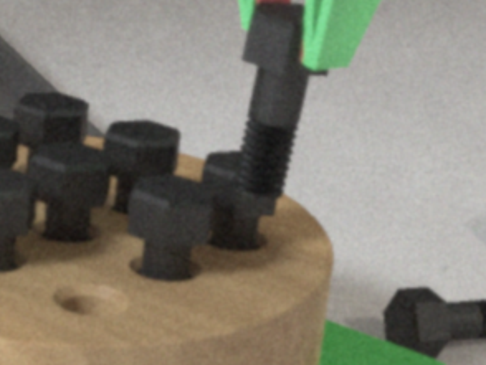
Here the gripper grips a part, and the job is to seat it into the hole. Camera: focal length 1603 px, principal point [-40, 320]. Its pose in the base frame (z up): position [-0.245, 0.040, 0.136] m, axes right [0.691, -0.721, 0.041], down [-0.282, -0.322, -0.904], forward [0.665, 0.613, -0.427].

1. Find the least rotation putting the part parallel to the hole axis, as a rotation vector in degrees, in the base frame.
[-4, -2, 0]
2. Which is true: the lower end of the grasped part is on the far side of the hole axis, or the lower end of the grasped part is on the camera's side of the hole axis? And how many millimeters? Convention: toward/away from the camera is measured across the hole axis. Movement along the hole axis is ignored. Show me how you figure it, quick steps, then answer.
Tip at [257, 191], hole at [90, 299]
Gap along the axis ≈ 15.5 mm
Pushed straight in, it lands at [245, 284]
Its miss has a component of 30.7 px away from the camera
Scale that way ≈ 2.61 px/mm
Offset = 30.7 / 2.61 = 11.8 mm
Answer: 11.8 mm to the far side
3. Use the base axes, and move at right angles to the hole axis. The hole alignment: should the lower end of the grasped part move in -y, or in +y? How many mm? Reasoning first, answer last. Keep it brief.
Move right ≈ -23.2 mm, along [0.57, -0.82, 0.00]
Move away from the camera ≈ -11.7 mm, along [0.82, 0.57, 0.00]
y: -23.2 × -0.82 + -11.7 × 0.57 = 12.4 mm
Answer: 12.4 mm +y
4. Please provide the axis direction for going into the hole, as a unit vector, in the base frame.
[0.00, 0.00, -1.00]
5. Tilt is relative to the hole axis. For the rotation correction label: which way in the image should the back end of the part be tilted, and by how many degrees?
Left, 5°
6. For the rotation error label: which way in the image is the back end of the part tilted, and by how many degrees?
Right, 5°
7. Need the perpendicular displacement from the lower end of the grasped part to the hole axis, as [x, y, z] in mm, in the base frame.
[-22.9, 12.4, 0.0]
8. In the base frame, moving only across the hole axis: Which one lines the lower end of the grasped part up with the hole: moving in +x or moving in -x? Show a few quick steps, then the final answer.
Move right ≈ -23.2 mm, along [0.57, -0.82, 0.00]
Move away from the camera ≈ -11.7 mm, along [0.82, 0.57, 0.00]
x: -23.2 × 0.57 + -11.7 × 0.82 = -22.8 mm
Answer: -x
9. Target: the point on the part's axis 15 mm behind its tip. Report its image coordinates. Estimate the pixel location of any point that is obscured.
[277, 97]
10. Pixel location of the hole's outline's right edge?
[120, 302]
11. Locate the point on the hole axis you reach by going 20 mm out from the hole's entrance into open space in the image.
[101, 175]
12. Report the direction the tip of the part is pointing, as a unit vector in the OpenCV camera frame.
[-0.12, 0.89, 0.45]
